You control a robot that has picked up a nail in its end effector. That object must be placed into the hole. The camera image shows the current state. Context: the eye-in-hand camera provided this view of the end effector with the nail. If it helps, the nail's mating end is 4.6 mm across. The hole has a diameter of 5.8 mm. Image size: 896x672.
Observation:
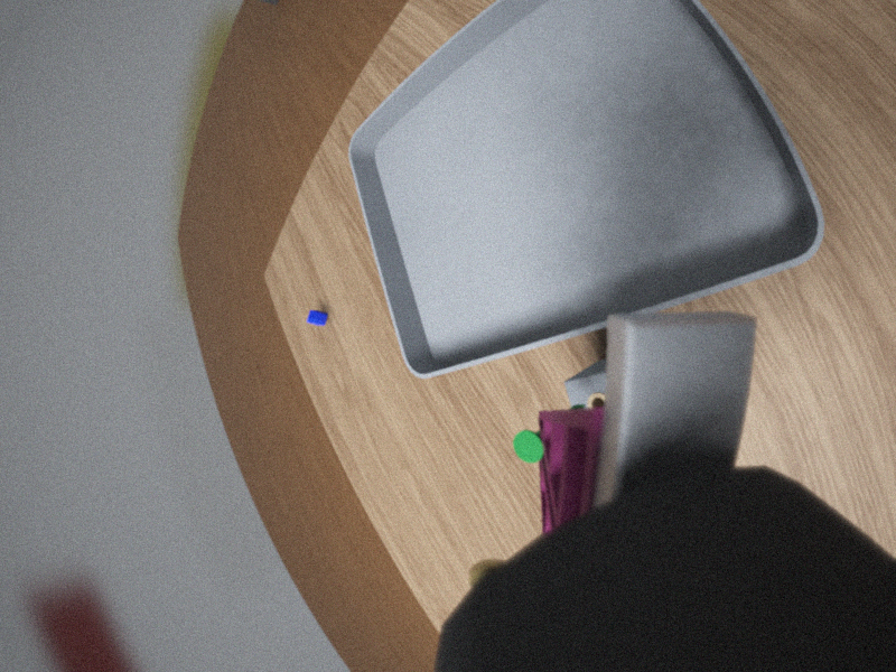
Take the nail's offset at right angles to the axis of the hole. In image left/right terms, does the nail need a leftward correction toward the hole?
No

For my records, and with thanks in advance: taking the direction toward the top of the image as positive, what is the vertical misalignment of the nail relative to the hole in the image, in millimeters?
+1 mm

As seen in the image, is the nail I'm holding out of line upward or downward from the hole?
upward
